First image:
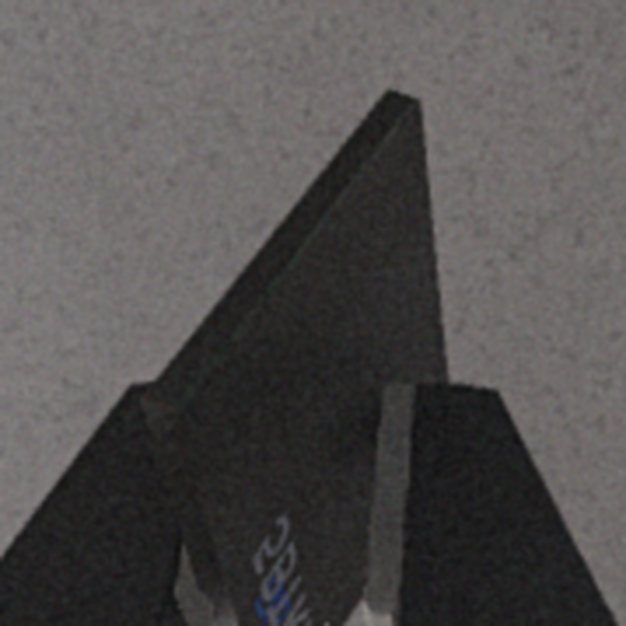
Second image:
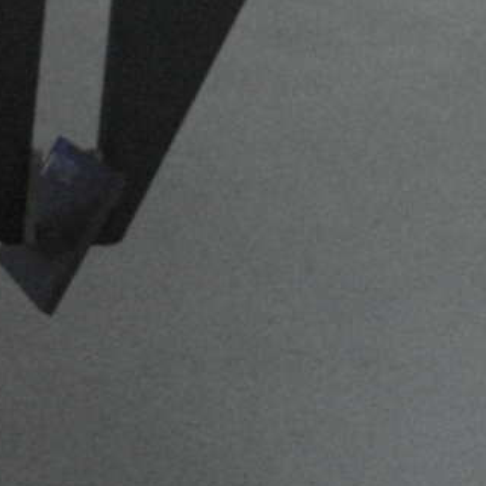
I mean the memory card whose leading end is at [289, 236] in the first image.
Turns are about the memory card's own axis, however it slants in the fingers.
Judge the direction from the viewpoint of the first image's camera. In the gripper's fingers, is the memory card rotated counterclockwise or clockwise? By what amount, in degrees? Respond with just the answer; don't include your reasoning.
25 deg clockwise
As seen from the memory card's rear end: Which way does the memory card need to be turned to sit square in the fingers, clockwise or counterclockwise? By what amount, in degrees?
25 deg clockwise
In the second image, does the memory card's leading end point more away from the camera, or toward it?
Toward
